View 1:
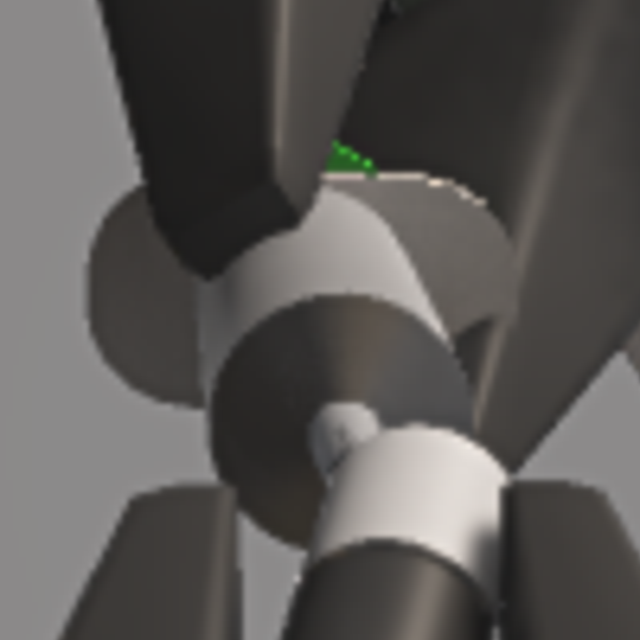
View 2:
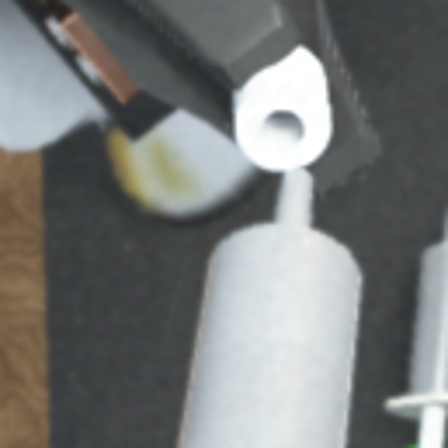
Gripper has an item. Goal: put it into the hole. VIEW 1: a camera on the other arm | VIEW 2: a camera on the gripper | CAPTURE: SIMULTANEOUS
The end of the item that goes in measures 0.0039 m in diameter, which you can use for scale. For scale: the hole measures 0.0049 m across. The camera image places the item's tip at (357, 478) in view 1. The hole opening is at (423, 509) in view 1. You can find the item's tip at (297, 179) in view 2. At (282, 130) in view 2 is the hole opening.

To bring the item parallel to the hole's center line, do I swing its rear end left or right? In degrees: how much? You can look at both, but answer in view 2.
right, 8 degrees
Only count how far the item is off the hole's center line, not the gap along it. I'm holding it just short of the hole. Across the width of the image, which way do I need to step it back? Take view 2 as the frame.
To the left.
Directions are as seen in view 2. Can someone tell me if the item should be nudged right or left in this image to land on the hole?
It should be nudged left.
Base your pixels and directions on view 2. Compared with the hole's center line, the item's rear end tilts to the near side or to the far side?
far side
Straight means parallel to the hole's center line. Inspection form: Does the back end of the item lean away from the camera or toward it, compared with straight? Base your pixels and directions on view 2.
The back end leans 19° away from the camera.
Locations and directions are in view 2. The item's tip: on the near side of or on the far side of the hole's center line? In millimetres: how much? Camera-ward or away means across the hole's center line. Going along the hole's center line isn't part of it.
far side, 4 mm
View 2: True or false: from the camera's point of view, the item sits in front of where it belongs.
False
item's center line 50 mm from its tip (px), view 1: (308, 309)
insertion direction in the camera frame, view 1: [-0.12, 0.47, -0.87]
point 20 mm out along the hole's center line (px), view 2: (287, 221)
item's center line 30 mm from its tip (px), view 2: (266, 414)
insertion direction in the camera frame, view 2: [-0.03, -0.55, 0.84]
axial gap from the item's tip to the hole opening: 4 mm
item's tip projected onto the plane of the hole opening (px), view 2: (296, 162)
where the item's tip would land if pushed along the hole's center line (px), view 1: (345, 516)
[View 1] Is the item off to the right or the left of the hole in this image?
The left
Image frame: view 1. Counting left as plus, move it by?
-4 mm
